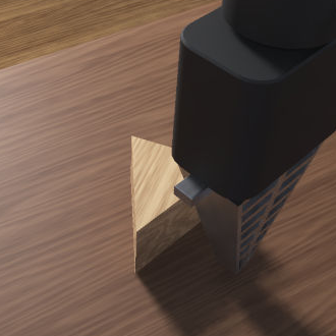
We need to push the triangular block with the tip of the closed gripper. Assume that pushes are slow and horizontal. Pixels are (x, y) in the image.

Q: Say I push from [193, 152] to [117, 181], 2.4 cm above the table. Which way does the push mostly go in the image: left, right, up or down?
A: left

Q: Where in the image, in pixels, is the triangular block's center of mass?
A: [163, 196]

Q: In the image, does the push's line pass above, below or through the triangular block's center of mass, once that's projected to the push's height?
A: Above it

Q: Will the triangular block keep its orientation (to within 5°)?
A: No.
